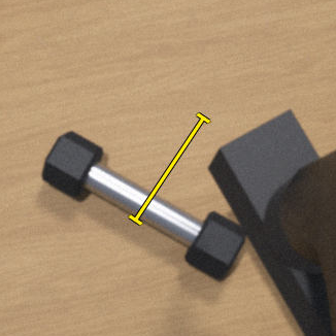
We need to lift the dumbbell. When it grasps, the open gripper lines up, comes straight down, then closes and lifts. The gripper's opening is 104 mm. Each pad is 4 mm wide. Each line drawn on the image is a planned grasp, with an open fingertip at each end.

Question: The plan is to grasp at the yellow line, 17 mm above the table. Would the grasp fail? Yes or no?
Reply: No
